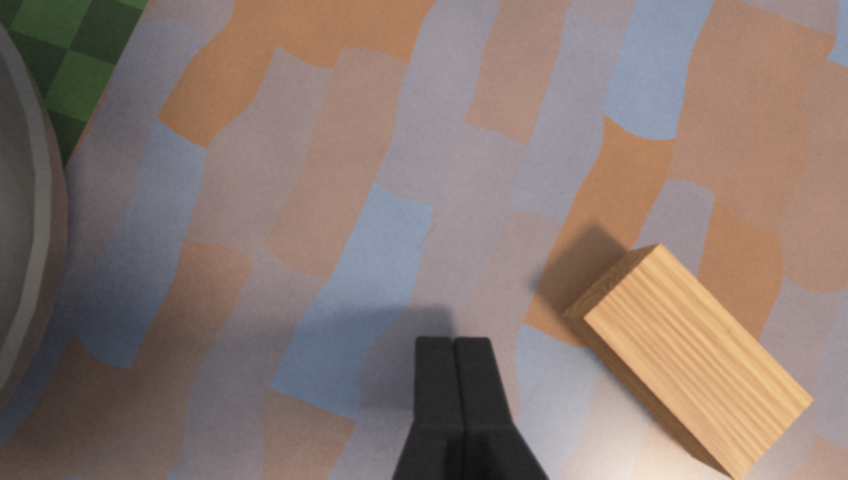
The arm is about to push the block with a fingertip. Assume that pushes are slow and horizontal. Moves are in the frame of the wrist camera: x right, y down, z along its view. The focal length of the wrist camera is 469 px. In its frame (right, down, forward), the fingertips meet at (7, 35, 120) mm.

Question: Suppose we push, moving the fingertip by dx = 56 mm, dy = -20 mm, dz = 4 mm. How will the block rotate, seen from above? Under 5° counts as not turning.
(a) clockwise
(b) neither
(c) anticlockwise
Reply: a
